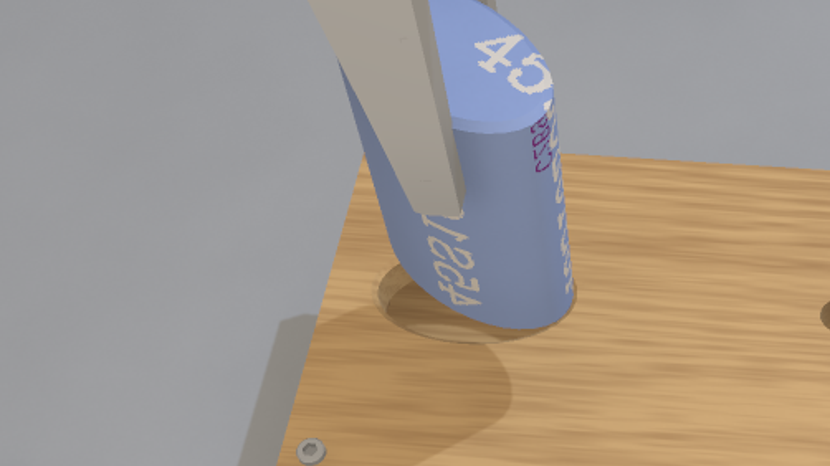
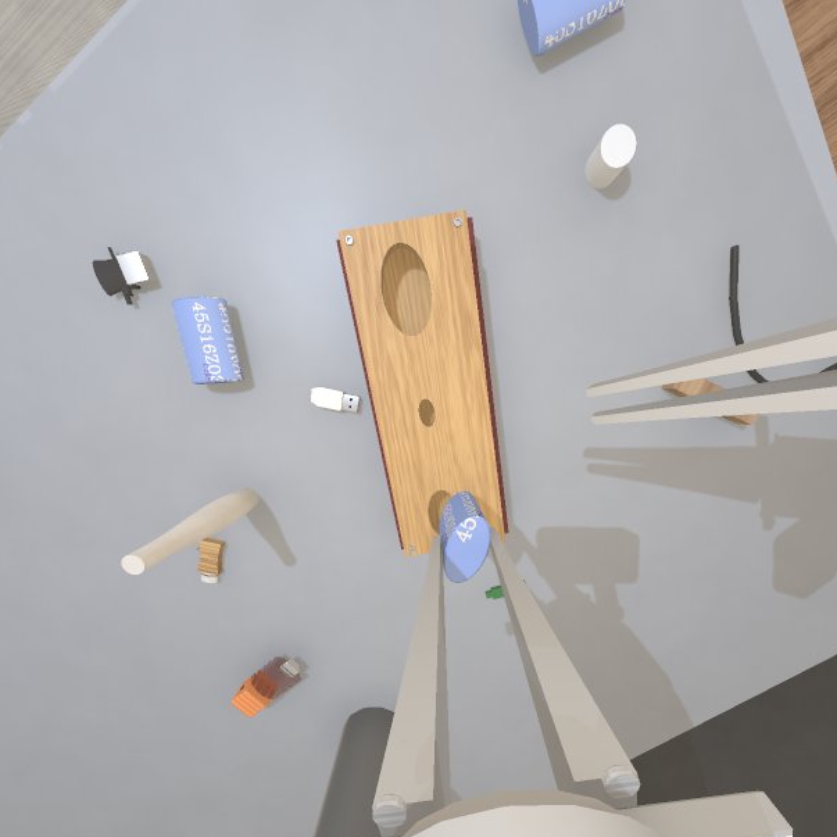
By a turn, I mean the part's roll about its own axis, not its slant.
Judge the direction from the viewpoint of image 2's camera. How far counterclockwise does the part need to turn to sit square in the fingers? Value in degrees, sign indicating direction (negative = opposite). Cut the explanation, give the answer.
30
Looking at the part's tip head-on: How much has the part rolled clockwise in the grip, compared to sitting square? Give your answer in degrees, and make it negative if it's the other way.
-30
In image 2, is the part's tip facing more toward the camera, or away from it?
Away
